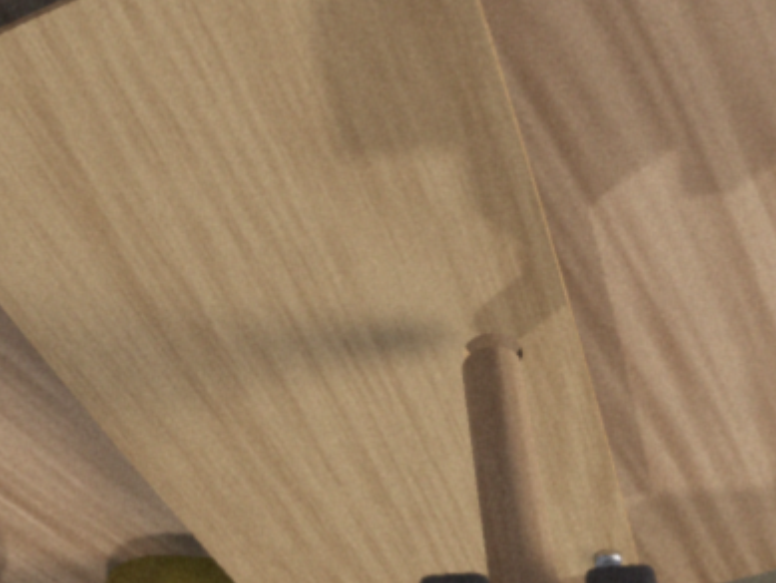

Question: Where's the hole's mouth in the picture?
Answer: (492, 354)
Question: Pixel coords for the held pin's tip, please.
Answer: (491, 367)
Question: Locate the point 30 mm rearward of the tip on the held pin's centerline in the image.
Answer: (517, 539)
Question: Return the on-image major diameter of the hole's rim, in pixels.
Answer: 59 px
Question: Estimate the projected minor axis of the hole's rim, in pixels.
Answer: 41 px
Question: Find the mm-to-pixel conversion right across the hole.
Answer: 6.6
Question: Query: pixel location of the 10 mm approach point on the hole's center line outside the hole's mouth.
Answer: (492, 402)
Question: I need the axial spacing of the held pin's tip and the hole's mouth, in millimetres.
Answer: 7 mm
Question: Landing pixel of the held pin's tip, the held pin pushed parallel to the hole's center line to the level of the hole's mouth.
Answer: (491, 334)
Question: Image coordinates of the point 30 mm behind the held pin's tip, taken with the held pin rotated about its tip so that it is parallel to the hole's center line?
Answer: (490, 539)
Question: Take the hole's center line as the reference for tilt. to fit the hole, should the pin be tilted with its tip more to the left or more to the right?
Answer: right
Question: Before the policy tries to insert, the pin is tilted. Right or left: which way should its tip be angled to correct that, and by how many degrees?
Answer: Right, 6 degrees
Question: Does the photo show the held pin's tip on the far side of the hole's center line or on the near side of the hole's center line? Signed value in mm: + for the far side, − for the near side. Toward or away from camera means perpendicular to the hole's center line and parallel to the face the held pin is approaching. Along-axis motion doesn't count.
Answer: -4
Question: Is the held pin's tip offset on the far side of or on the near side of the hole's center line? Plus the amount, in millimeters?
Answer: Near side, 4 mm
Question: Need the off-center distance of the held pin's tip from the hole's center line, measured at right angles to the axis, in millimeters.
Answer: 4 mm
